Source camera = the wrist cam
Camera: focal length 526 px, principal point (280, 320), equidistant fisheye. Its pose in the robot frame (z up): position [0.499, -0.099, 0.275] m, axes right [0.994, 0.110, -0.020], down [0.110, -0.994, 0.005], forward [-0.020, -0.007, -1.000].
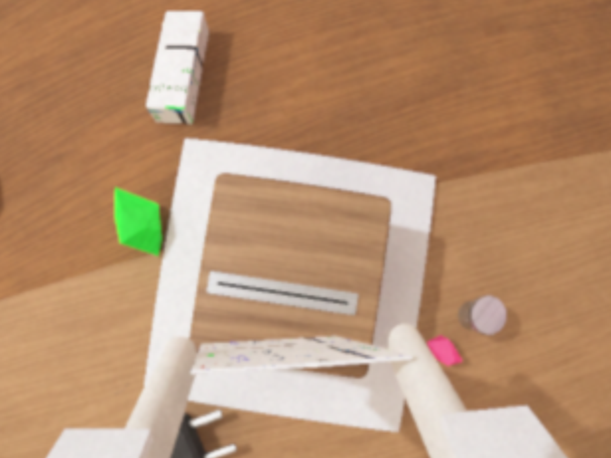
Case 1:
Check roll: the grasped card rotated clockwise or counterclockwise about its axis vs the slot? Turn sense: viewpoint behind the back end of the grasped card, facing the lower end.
Counterclockwise
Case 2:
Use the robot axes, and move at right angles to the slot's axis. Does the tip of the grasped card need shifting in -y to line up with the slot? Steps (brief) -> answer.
Move right ≈ 5.2 mm, along [0.99, 0.11, 0.00]
Move down in the image ≈ -19.6 mm, along [0.11, -0.99, 0.00]
y: 5.2 × 0.11 + -19.6 × -0.99 = 20.0 mm
So: No
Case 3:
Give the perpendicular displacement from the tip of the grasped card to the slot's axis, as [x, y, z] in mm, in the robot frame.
[3.1, 20.0, 0.0]
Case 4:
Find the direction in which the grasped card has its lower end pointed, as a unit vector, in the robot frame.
[-0.14, 0.01, -0.99]
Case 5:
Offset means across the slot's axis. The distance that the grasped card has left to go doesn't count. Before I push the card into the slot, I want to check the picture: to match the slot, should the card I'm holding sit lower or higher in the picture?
higher
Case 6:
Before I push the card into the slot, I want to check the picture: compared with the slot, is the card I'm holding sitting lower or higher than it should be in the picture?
lower
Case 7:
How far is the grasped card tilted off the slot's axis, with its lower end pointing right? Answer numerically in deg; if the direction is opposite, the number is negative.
-8
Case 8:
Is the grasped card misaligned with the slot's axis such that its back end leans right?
Yes
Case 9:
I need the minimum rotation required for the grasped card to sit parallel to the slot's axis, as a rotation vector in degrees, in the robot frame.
[0, -8, 0]
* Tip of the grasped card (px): (269, 341)
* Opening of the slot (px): (282, 293)
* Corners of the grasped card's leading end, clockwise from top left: (204, 343), (331, 336), (331, 338), (204, 346)
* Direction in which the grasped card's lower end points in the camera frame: [-0.12, -0.03, 0.99]
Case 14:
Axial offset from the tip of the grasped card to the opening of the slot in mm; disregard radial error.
Unclear from nearly end-on: probably 0 to 22 mm. A look from the side would help.
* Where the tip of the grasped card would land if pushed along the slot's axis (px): (269, 340)
